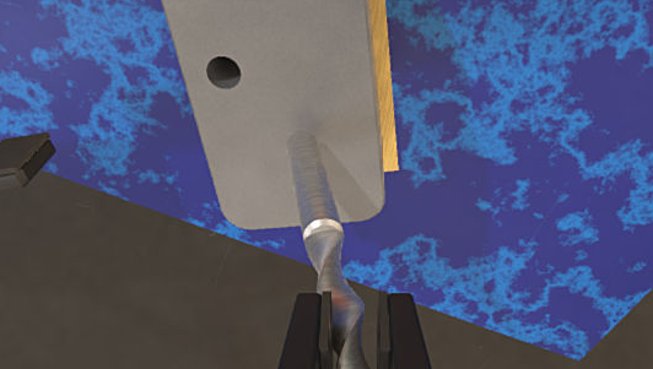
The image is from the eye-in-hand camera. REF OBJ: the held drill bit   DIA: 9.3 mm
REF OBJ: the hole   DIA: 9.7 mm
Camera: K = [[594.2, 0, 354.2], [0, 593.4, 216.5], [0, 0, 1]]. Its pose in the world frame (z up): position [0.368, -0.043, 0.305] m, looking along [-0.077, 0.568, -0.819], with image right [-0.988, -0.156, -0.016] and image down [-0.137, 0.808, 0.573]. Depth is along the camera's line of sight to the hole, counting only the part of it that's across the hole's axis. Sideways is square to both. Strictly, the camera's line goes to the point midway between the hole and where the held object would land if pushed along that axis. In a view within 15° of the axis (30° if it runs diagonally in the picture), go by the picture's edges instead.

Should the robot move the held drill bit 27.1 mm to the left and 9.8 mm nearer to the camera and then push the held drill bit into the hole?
No. Swing the held drill bit's rear end 11° to the left and 4° further from the camera, pivoting on its leading end. Then make that move, and slide it straight in.
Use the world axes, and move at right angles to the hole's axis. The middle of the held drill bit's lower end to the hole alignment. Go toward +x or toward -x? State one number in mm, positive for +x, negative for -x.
24.3
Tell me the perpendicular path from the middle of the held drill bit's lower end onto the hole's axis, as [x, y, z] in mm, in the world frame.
[24.3, -15.5, 0.0]
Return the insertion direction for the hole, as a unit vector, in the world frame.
[0.00, 0.00, -1.00]
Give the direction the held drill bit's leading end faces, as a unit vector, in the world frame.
[0.20, 0.03, -0.98]
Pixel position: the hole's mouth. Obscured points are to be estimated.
[223, 72]
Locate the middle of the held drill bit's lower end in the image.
[301, 144]
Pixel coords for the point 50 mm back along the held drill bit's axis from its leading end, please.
[326, 247]
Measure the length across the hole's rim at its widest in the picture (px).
36 px
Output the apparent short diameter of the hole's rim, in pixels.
31 px
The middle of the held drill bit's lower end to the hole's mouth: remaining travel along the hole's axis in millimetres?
6.3 mm
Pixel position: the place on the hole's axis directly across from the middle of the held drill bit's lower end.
[219, 81]
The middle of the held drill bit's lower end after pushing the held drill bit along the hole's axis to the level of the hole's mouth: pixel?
[303, 134]
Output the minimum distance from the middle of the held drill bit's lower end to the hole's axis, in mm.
28.8 mm
